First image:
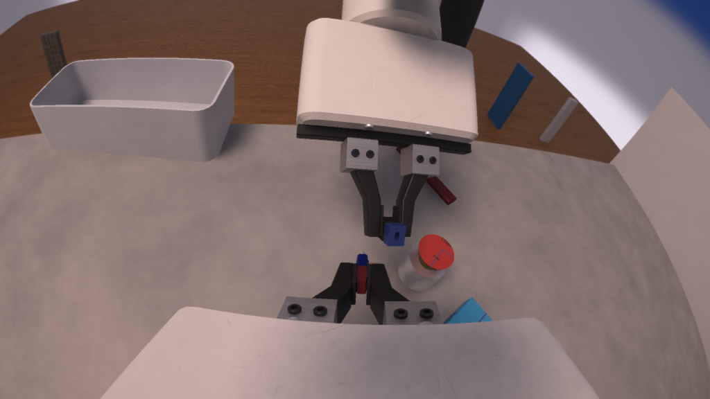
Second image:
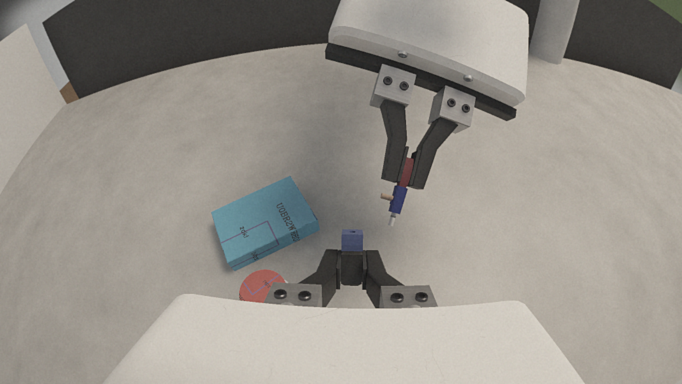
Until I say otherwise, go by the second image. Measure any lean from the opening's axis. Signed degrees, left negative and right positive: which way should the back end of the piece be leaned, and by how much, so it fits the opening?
-14°
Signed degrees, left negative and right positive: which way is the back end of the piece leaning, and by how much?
+14°
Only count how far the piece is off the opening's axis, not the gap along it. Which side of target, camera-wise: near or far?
Far.
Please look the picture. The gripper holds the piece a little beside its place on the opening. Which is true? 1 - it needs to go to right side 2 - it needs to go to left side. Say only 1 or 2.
2
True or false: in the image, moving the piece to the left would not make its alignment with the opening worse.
True
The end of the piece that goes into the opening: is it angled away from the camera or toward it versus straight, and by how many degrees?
Toward the camera, 6°
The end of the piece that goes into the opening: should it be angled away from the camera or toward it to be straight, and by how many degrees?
Away from the camera, 6°
